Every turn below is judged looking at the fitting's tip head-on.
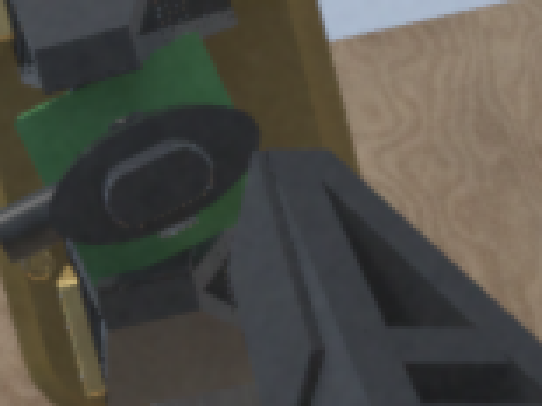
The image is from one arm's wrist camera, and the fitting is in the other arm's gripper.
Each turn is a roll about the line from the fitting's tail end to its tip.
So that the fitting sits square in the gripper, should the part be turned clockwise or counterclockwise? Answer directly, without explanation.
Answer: clockwise
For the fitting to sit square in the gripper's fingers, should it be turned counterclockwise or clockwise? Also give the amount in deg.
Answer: 12° clockwise
